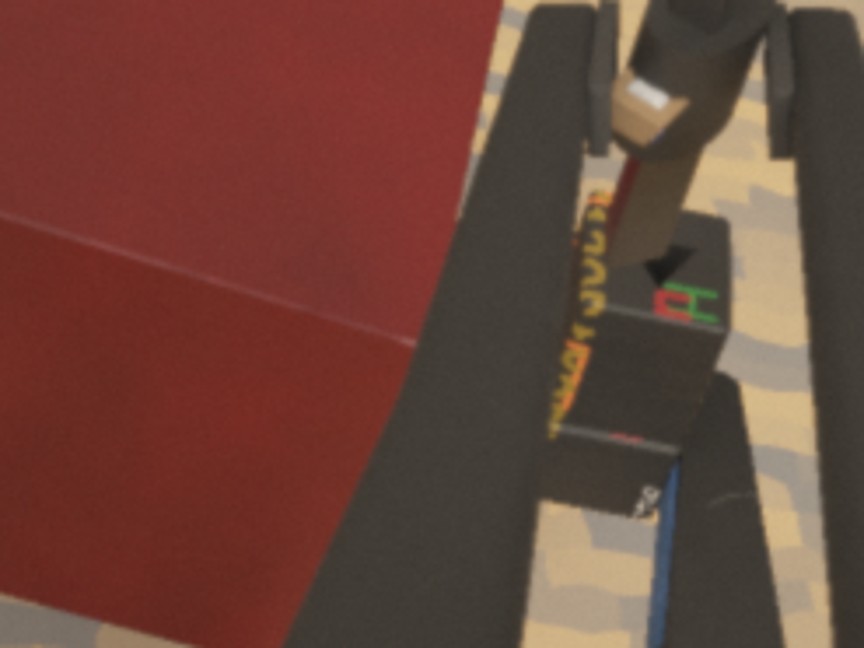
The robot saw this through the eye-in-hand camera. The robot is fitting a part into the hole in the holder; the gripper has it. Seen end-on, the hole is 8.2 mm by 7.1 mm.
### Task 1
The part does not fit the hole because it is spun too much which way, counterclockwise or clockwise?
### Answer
clockwise
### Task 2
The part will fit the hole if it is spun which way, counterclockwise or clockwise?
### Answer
counterclockwise
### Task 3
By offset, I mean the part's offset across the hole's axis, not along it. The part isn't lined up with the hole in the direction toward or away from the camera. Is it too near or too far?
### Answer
Too near
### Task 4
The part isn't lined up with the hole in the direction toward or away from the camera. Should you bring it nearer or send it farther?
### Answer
Farther
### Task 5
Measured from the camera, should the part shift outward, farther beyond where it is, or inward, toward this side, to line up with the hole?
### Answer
Outward
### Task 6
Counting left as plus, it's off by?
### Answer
4 mm
